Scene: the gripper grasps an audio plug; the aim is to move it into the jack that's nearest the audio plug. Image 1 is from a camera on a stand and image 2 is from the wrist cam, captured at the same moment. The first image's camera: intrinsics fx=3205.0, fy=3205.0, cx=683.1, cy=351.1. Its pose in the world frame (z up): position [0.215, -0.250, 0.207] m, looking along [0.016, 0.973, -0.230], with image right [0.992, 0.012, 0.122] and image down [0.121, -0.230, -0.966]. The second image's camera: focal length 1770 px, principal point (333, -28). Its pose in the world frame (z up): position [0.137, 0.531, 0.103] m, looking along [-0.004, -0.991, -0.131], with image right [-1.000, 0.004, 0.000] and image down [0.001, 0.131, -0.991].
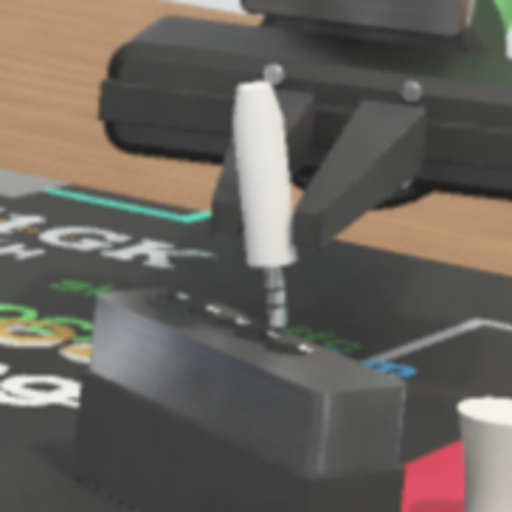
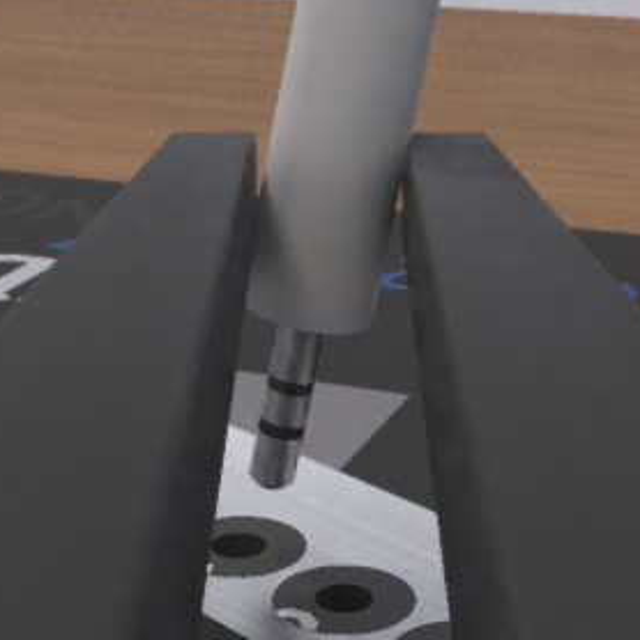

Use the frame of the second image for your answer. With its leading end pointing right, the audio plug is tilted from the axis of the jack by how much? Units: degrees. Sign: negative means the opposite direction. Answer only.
-11
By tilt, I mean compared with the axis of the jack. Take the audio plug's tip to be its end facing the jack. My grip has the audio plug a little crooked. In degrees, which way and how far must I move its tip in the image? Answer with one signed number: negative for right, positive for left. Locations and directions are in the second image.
-11°
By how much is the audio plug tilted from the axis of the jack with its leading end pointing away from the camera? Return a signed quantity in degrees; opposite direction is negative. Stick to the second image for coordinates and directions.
+1
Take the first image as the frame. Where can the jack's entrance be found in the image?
(288, 349)
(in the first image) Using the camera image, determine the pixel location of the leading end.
(279, 326)
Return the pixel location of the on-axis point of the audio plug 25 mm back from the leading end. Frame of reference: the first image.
(267, 209)
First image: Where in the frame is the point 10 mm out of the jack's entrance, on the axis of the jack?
(293, 303)
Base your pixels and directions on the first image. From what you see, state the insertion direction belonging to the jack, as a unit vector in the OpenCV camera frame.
[-0.12, 0.97, 0.23]
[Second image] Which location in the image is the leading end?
(270, 482)
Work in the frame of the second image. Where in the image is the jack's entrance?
(239, 546)
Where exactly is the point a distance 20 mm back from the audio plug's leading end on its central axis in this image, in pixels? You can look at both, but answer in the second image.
(321, 231)
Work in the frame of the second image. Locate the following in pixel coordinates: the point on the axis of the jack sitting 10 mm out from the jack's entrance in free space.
(238, 419)
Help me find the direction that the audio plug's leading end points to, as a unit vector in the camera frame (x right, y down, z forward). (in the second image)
[-0.19, 0.97, 0.14]
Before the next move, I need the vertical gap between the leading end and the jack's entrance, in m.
0.0047
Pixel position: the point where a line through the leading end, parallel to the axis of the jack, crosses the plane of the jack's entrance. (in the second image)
(270, 541)
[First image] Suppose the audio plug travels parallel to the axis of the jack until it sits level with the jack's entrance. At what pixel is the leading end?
(277, 348)
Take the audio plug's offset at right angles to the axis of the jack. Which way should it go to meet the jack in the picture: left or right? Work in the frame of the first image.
Right
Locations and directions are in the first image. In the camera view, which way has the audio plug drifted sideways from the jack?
To the left
